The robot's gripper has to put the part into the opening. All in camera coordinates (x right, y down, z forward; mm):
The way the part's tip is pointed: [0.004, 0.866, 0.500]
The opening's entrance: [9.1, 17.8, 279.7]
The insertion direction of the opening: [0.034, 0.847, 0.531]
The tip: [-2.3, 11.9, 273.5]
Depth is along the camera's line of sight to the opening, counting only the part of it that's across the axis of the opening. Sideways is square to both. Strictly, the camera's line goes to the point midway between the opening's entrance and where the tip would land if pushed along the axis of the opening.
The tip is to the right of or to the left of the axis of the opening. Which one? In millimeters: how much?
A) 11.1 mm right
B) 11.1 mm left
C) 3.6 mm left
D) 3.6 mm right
B

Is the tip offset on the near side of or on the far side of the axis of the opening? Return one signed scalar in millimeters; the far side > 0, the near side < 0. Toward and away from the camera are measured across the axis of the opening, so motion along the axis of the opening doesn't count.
-2.0

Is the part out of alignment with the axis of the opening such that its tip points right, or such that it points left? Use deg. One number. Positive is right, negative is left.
-1.8

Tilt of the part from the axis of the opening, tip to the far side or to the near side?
near side
